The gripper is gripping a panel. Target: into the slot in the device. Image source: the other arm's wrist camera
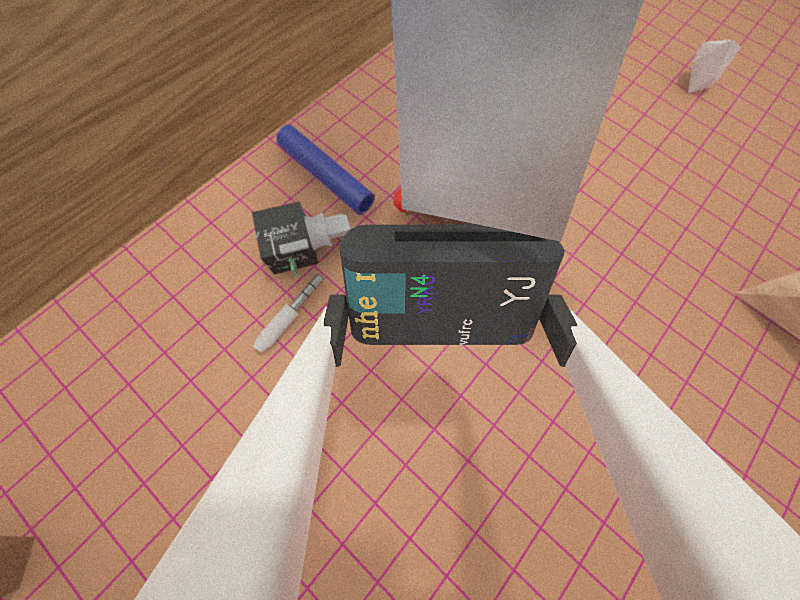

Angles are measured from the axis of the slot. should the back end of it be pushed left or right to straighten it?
right

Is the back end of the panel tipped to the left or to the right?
left

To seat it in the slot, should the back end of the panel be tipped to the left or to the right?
right

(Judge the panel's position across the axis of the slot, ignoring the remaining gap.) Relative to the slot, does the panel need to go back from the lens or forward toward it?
Back from the lens, 6 mm.

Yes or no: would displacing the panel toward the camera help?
No

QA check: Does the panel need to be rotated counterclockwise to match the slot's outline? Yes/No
Yes

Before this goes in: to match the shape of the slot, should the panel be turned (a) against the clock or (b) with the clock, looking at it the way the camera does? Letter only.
a

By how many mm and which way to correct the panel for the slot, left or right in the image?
2 mm left

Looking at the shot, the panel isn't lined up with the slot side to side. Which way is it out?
Right

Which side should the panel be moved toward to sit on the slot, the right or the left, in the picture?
left

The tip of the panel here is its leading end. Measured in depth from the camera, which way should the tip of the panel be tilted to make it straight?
Toward the camera
